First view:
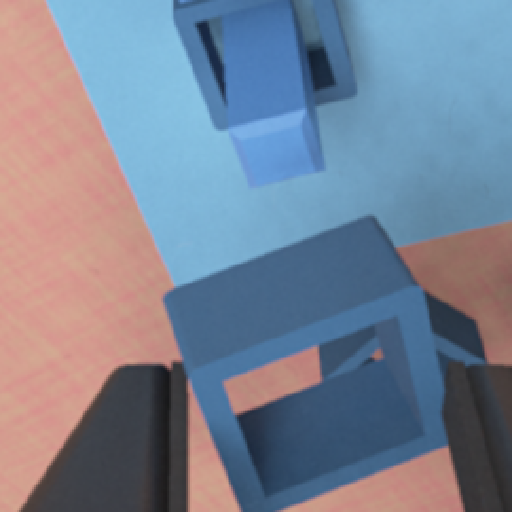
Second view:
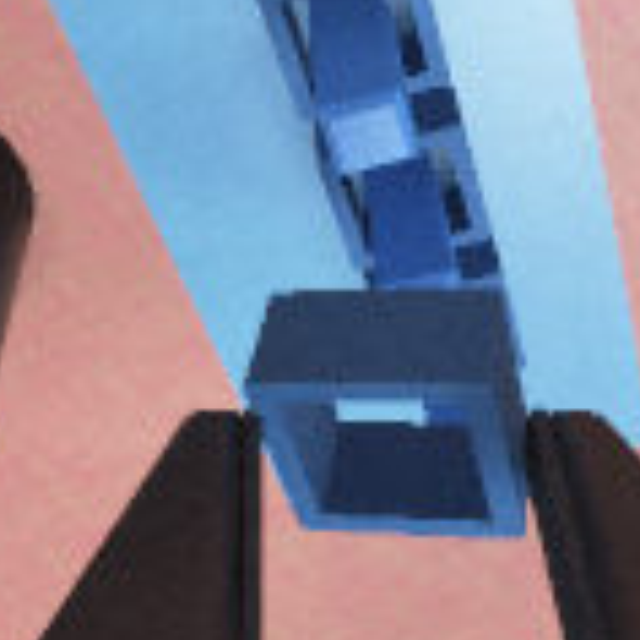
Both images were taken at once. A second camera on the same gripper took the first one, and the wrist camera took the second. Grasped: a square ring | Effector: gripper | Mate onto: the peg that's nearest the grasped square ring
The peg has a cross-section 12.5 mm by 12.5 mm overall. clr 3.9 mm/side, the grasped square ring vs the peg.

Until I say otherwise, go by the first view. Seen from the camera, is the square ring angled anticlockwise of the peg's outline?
No
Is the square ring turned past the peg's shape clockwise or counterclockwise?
clockwise
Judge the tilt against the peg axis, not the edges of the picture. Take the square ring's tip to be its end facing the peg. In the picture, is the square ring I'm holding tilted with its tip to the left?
Yes
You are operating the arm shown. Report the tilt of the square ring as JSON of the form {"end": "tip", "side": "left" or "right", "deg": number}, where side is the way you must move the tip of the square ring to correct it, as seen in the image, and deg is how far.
{"end": "tip", "side": "right", "deg": 14}
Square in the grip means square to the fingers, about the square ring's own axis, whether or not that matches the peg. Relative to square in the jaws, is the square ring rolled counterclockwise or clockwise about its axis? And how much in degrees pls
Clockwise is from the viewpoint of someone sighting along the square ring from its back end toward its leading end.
16° counterclockwise
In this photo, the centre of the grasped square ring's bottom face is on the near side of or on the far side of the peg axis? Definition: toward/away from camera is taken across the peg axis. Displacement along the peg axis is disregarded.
Near side
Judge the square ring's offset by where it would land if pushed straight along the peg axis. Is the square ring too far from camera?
No
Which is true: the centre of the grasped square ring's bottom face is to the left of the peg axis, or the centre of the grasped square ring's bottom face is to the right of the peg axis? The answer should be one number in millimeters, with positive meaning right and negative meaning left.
-0.6
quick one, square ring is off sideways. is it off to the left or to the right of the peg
to the left
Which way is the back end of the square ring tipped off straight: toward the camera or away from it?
The back end is tipped toward the camera.
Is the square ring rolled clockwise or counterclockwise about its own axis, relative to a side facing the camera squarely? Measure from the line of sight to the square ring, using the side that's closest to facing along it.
Clockwise
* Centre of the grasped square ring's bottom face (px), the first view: (292, 331)
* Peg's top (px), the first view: (278, 155)
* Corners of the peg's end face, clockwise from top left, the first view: (240, 140), (299, 125), (314, 171), (257, 185)
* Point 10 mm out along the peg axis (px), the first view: (282, 197)
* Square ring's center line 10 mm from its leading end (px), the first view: (318, 387)
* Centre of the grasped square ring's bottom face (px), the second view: (403, 367)
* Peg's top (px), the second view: (368, 138)
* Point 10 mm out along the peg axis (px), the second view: (374, 180)
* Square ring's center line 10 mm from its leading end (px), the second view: (391, 436)
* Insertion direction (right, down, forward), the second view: [0.00, -0.58, 0.82]
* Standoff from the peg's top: 41.0 mm
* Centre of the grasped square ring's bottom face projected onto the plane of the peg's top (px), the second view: (375, 163)
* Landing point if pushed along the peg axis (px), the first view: (271, 133)
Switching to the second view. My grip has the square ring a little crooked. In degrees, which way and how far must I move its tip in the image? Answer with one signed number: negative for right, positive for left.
14°
